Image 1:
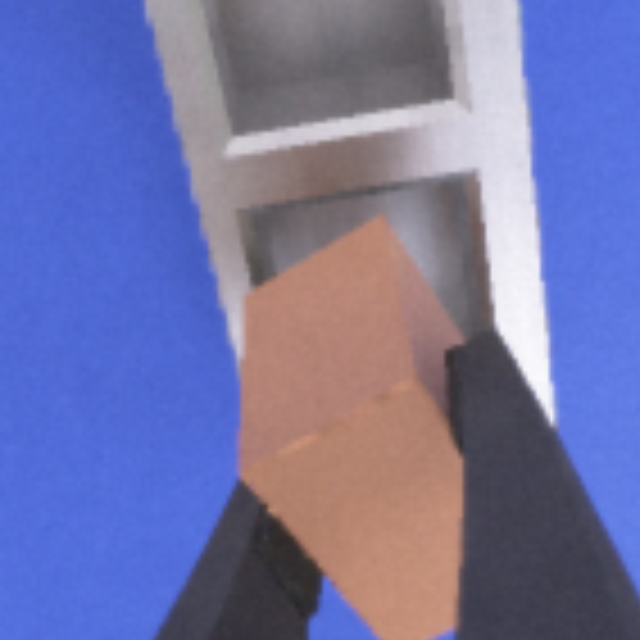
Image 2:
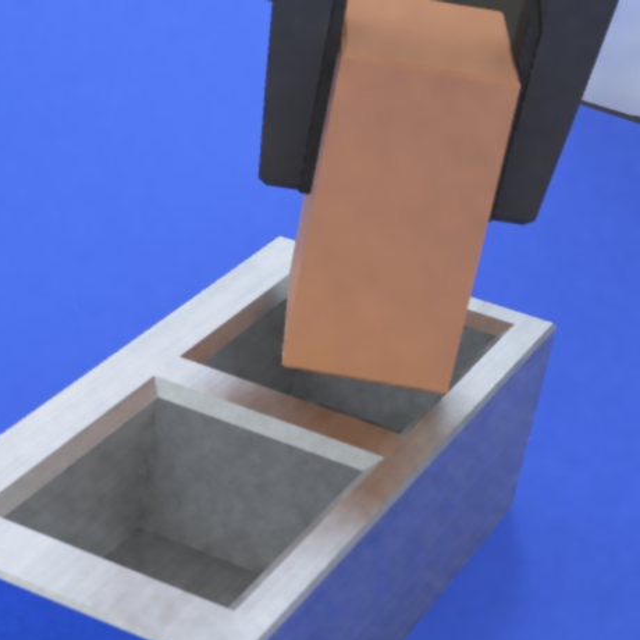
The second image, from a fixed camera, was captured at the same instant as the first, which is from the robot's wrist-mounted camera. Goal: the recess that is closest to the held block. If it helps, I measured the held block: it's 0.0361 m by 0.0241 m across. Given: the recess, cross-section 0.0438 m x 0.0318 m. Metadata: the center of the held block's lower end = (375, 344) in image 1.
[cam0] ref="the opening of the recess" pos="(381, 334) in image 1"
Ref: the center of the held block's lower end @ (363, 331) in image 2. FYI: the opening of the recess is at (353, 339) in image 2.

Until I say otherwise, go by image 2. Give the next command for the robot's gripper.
Roll the held block 22.2° clockwise, as seen from its tail end. Then push it straight in.
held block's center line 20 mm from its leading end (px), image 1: (386, 413)
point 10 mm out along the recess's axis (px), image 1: (387, 365)
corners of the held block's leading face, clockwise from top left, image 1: (249, 295), (381, 217), (492, 389), (371, 456)
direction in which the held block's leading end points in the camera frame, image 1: [-0.10, -0.56, 0.82]
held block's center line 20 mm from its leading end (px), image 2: (389, 209)
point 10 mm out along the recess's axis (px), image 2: (365, 280)
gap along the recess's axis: 1.6 mm
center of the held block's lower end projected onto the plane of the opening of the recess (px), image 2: (361, 340)
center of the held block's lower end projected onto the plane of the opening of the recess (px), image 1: (375, 339)
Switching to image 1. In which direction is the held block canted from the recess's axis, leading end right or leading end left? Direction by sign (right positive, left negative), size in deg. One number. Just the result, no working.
+0.2
